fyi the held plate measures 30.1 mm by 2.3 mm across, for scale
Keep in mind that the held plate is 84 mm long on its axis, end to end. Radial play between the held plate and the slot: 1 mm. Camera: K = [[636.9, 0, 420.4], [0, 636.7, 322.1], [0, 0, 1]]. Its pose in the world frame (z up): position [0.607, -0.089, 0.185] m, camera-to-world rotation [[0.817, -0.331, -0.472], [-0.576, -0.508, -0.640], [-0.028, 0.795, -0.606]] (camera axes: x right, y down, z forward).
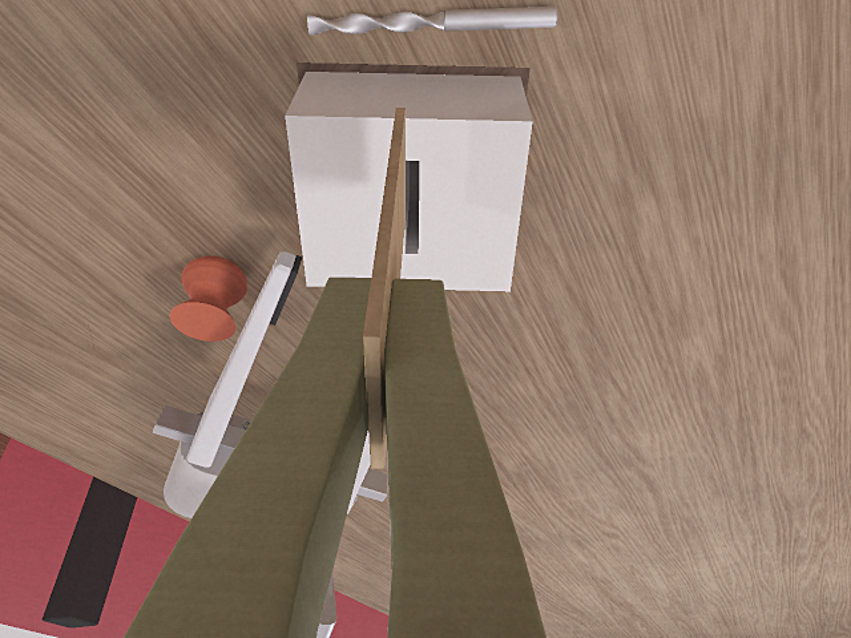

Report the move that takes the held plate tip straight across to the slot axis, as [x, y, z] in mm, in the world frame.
[-11.5, -19.9, 5.1]

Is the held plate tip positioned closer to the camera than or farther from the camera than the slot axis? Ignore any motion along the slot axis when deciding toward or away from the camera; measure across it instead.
closer

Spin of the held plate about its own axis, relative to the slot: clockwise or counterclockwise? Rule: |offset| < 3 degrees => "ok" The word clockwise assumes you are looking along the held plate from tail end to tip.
ok

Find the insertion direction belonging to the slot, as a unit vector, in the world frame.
[-0.13, -0.18, -0.98]

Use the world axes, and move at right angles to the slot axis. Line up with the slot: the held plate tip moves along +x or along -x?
-x

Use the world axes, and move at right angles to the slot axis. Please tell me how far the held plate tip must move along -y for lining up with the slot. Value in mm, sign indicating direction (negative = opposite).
19.9

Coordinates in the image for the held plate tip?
(401, 164)

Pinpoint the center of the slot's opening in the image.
(412, 209)

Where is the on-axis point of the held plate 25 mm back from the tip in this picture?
(395, 214)

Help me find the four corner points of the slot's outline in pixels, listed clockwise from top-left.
(404, 160), (419, 160), (418, 253), (405, 253)

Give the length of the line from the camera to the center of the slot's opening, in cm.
19.6 cm

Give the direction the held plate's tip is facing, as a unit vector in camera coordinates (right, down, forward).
[0.03, -0.64, 0.76]

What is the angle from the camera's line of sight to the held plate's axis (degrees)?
26

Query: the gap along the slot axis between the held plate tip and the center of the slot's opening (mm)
17.7

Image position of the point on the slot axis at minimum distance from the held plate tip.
(409, 241)

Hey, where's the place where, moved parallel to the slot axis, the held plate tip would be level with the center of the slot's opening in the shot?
(404, 135)

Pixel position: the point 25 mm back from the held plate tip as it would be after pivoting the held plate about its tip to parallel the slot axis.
(395, 214)
